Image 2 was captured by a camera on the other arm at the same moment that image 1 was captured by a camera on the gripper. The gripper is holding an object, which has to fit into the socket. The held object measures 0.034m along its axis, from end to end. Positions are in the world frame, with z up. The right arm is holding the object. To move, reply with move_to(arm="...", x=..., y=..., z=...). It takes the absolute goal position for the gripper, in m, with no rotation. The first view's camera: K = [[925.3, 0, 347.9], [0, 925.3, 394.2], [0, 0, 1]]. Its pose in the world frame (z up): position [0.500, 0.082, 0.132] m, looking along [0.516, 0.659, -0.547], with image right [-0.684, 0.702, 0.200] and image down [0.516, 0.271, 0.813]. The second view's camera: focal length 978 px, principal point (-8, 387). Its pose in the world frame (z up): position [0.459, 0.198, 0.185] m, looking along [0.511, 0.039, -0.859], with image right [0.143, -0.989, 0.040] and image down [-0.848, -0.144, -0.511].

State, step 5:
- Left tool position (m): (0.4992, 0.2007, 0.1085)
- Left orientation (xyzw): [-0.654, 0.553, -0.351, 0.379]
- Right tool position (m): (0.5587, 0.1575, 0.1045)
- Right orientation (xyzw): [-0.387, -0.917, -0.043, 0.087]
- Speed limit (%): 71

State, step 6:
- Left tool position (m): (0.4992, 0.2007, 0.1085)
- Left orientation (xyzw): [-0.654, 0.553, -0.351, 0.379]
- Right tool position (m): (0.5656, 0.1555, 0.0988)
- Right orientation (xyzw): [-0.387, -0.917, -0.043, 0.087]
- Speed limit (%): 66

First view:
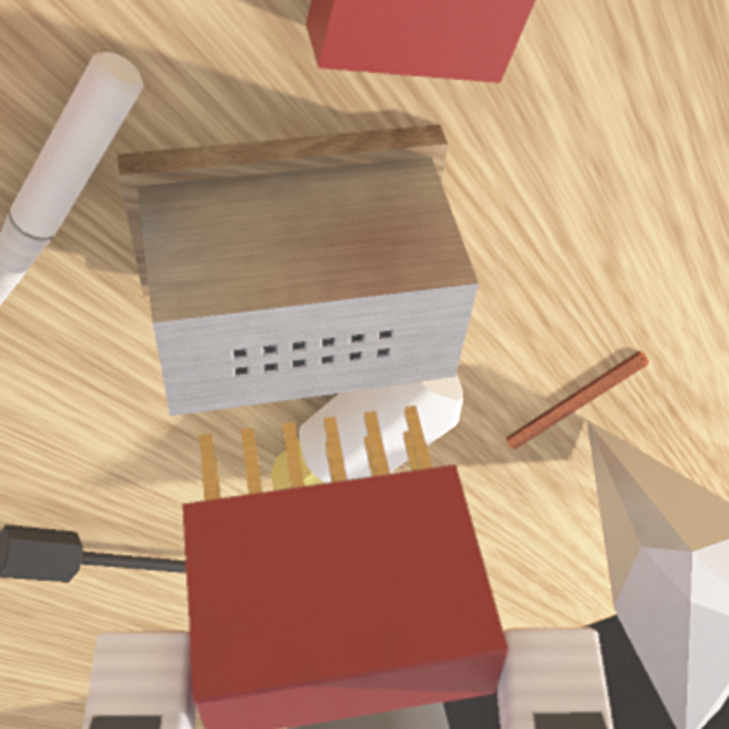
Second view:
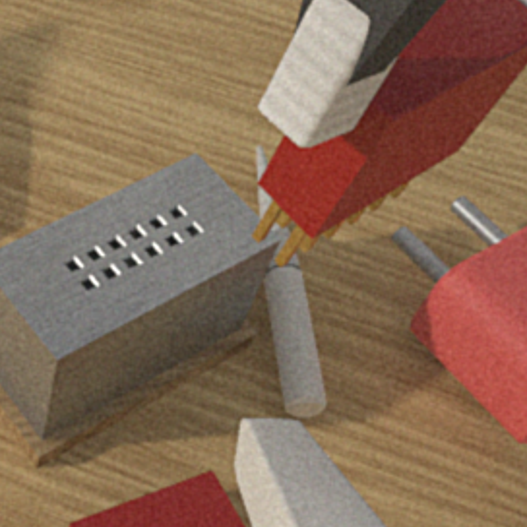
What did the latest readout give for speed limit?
66%

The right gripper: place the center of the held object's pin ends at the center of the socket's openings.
move_to(arm="right", x=0.5833, y=0.1808, z=0.0641)

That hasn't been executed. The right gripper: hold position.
move_to(arm="right", x=0.5656, y=0.1555, z=0.0988)
